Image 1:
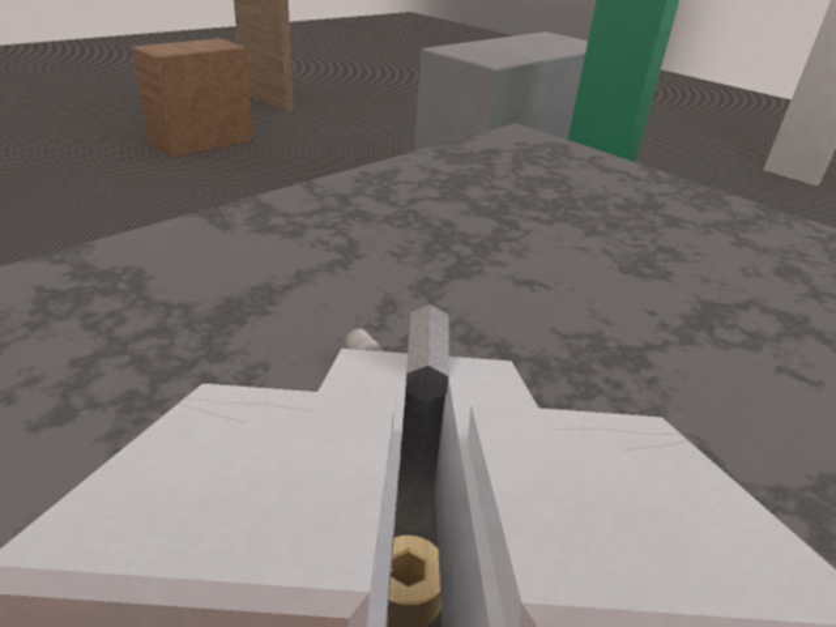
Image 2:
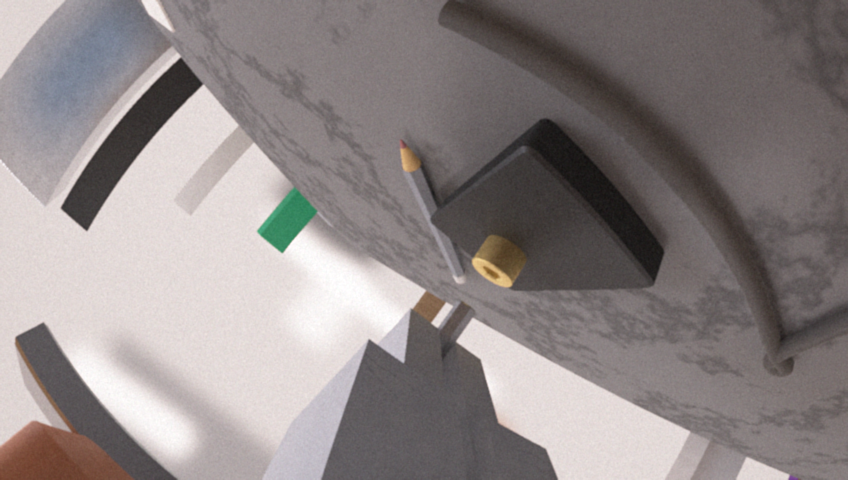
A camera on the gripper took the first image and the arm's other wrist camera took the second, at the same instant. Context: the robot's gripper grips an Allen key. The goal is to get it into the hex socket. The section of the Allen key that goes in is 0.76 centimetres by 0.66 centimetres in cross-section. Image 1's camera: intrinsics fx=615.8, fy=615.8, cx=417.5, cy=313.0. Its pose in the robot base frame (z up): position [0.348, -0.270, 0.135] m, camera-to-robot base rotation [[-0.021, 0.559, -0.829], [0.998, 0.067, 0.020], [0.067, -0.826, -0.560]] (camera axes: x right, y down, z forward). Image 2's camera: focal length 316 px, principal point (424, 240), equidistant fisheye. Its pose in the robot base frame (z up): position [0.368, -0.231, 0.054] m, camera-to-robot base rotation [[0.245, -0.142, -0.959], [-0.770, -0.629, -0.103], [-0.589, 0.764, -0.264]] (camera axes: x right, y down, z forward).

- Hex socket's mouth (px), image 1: (408, 567)
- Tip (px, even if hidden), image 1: (412, 518)
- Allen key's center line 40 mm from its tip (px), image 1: (428, 356)
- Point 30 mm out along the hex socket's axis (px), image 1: (418, 466)
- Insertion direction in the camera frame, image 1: [-0.07, 0.83, 0.56]
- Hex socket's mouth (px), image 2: (491, 273)
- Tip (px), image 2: (467, 306)
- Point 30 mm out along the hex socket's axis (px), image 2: (438, 349)
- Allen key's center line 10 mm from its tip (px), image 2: (449, 331)
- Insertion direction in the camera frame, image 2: [0.59, -0.76, 0.26]
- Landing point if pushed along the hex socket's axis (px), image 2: (488, 274)
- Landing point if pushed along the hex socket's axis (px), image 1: (408, 558)
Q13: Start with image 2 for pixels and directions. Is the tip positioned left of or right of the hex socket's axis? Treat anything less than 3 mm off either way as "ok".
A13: ok
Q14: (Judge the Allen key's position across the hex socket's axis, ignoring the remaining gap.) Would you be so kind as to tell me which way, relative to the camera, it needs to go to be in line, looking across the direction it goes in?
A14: Toward the camera
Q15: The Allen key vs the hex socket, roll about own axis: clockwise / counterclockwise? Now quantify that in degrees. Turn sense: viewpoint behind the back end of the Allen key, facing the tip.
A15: Clockwise, 1°
